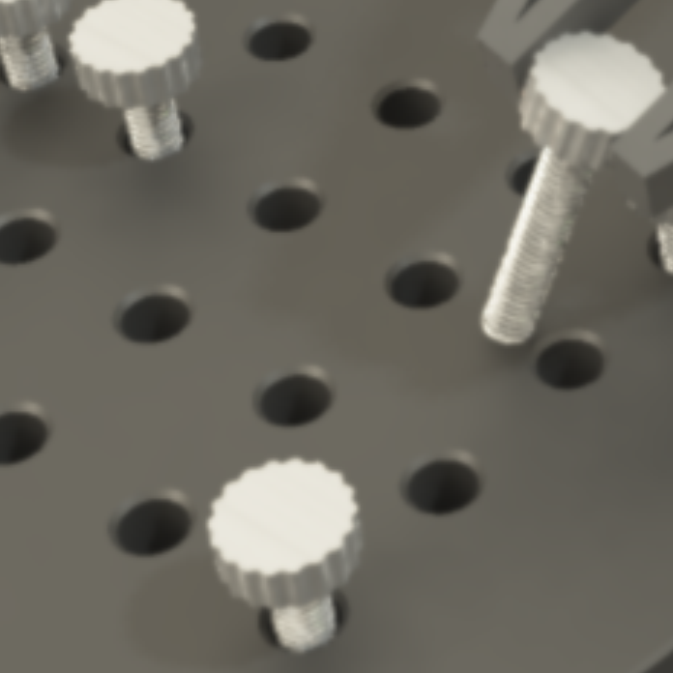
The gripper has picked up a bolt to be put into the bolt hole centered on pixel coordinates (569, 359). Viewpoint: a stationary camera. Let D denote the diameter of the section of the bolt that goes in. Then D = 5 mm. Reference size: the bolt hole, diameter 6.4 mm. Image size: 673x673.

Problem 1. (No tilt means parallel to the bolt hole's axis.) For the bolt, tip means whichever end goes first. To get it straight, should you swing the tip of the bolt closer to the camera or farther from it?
closer

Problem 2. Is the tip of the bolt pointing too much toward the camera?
No

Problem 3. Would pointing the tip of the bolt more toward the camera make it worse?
No

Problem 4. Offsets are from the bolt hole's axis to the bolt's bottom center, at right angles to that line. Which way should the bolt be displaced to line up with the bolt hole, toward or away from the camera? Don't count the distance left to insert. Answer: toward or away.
toward

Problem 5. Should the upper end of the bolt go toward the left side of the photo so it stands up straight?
Yes

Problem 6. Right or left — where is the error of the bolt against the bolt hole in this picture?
Left
